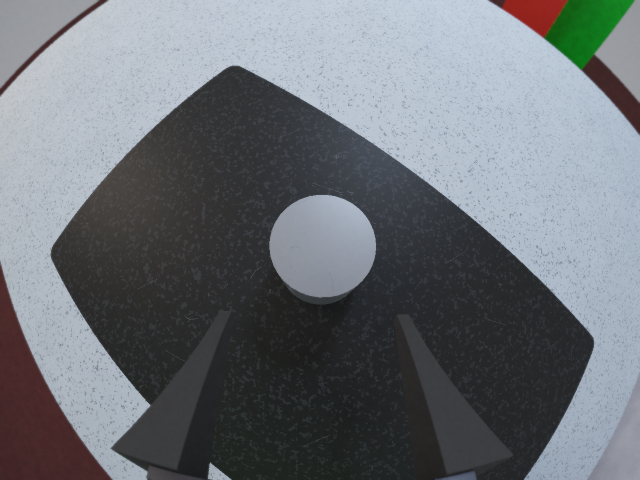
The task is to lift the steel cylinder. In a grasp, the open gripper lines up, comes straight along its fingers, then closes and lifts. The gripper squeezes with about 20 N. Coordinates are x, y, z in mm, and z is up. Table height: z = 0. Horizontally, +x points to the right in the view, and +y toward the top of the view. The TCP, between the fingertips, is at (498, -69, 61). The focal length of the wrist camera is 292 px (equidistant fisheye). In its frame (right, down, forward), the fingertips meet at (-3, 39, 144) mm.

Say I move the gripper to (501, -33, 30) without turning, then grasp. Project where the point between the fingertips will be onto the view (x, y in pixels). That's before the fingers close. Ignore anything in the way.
(319, 262)

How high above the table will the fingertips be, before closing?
30 mm

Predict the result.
It's held firmly, and lifts cleanly.
